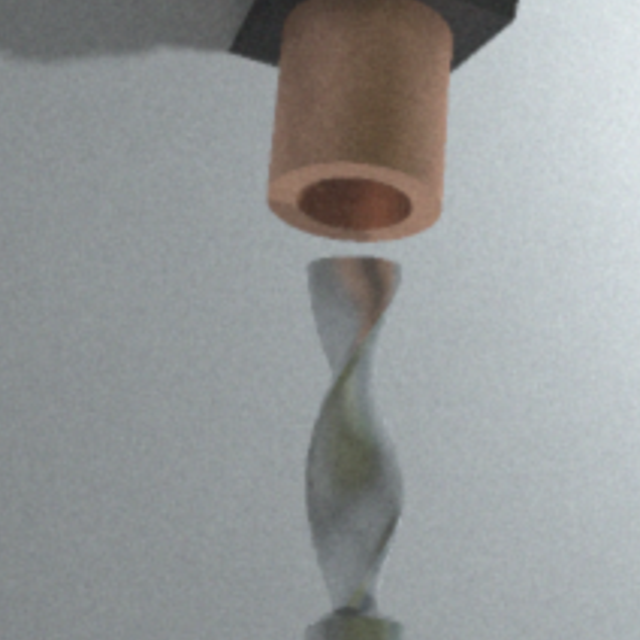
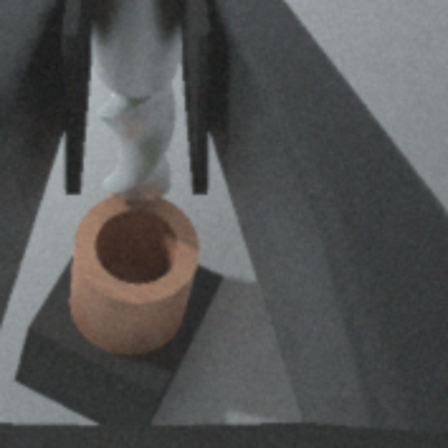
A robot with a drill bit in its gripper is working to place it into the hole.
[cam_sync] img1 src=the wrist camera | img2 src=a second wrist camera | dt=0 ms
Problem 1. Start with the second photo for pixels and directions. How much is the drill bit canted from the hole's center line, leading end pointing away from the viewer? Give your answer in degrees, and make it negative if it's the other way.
7
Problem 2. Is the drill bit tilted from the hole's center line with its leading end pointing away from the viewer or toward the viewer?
Away
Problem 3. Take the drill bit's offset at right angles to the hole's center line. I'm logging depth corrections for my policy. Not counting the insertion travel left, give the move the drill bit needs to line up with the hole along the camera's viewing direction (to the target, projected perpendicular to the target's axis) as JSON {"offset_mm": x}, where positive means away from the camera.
{"offset_mm": -9.6}
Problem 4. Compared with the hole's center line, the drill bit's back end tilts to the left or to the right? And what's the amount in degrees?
Left, 3 degrees
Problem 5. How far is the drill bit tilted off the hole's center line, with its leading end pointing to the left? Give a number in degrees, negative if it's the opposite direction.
-3
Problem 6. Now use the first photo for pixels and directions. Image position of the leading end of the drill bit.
[354, 266]
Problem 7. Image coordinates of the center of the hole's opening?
[354, 204]
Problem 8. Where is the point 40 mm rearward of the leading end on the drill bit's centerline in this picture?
[355, 567]
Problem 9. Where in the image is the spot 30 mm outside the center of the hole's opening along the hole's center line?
[336, 439]
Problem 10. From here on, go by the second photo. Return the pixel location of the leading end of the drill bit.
[136, 185]
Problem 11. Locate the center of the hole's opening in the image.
[136, 246]
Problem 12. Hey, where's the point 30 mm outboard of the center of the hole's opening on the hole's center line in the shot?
[150, 162]
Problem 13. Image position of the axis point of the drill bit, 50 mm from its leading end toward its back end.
[136, 53]
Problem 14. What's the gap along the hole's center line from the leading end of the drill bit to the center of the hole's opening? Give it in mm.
3.8 mm
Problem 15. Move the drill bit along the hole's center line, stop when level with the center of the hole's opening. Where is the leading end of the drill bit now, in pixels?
[135, 196]
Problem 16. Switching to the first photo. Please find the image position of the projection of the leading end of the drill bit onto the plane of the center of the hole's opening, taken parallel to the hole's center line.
[356, 239]
